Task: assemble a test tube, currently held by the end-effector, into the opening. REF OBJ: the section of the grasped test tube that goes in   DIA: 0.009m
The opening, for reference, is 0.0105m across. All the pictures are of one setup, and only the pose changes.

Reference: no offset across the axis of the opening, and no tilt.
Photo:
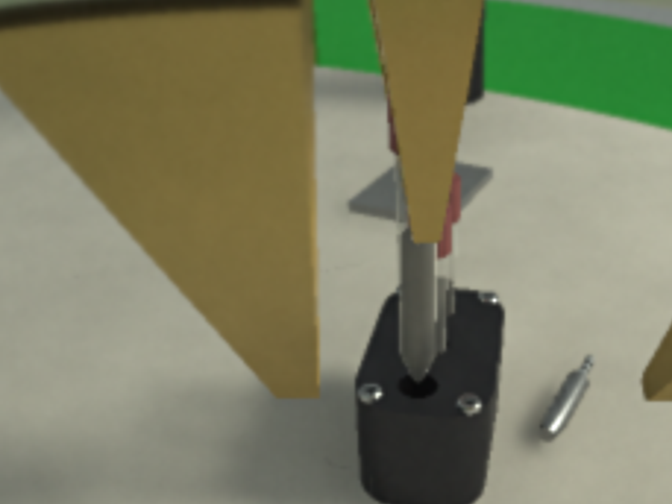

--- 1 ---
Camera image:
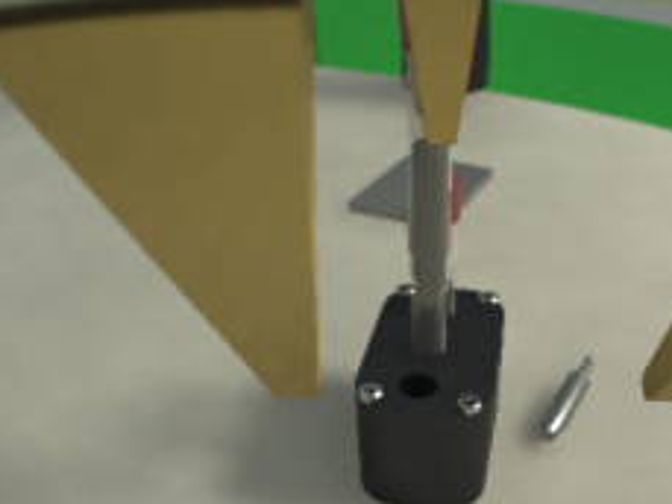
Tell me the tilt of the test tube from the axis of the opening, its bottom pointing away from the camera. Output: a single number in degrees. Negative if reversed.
0

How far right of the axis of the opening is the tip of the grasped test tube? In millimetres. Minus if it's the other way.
2.7

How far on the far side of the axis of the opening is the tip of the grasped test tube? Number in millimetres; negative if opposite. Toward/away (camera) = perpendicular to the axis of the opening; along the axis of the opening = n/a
-2.5

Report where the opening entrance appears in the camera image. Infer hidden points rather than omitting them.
(417, 385)

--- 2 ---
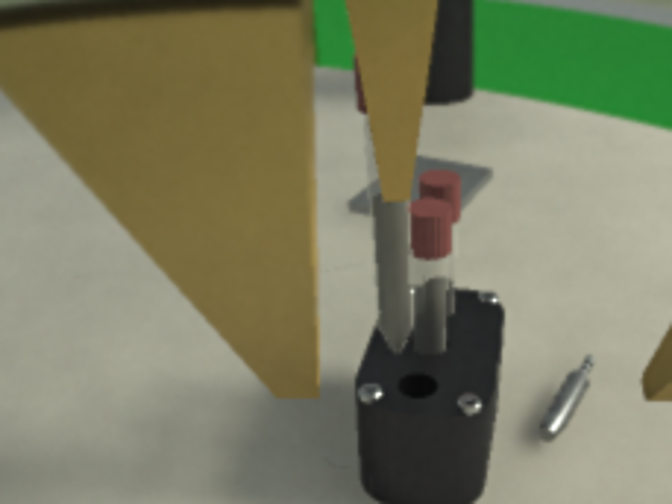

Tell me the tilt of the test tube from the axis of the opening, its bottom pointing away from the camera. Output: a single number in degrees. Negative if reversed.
-2

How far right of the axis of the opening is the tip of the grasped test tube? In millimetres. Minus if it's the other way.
-5.2

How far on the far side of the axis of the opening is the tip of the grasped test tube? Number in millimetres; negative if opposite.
1.1

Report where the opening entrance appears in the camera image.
(417, 385)

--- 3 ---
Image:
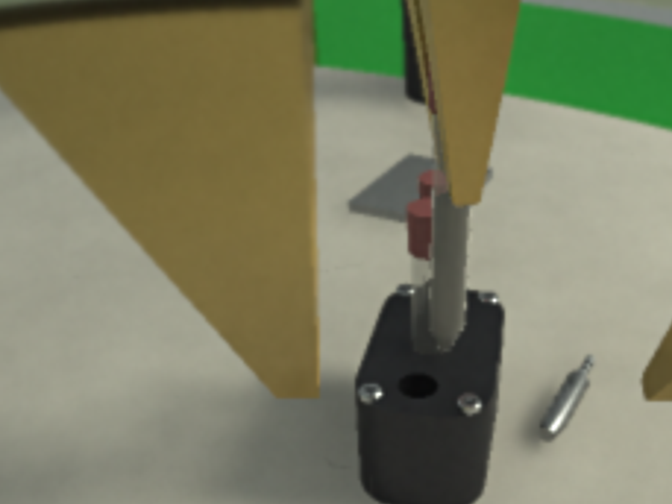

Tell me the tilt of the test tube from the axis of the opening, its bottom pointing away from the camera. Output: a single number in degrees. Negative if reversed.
0

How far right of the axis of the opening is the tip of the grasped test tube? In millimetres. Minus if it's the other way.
6.7

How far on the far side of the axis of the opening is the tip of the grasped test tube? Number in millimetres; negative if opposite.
1.1

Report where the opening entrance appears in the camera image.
(417, 385)

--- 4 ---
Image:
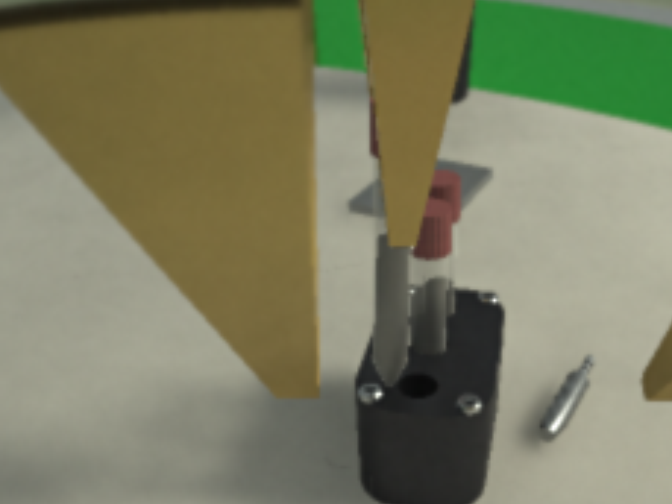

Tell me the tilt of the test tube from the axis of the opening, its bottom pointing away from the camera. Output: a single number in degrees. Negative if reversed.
-1

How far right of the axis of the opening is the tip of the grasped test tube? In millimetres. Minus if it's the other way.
-7.4

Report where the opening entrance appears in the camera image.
(417, 385)

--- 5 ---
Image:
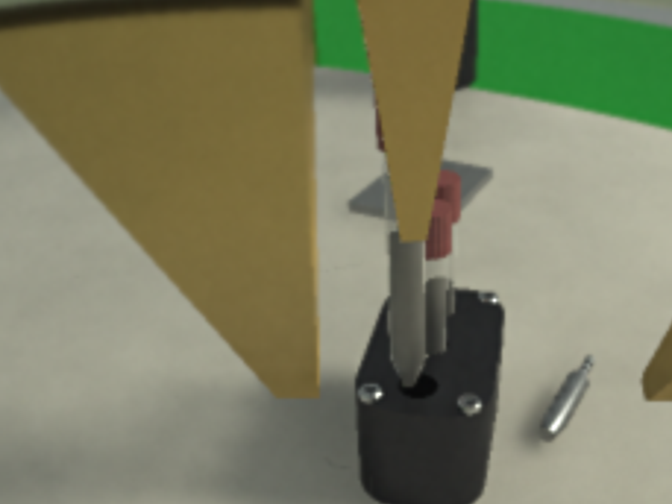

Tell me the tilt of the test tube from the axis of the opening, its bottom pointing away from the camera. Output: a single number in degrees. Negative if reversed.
-5

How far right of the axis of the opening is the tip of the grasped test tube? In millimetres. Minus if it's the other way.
-2.4

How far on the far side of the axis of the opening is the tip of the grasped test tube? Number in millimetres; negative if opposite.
-0.3

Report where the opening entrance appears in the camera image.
(417, 385)

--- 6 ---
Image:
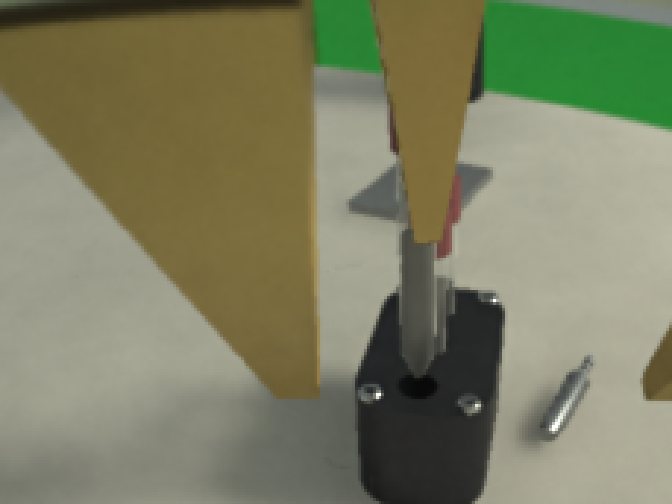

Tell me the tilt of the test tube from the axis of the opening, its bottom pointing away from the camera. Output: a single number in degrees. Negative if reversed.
1

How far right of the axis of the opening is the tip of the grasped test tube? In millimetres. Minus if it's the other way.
0.1

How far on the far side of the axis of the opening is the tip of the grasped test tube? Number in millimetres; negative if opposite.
1.7

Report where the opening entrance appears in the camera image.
(417, 385)
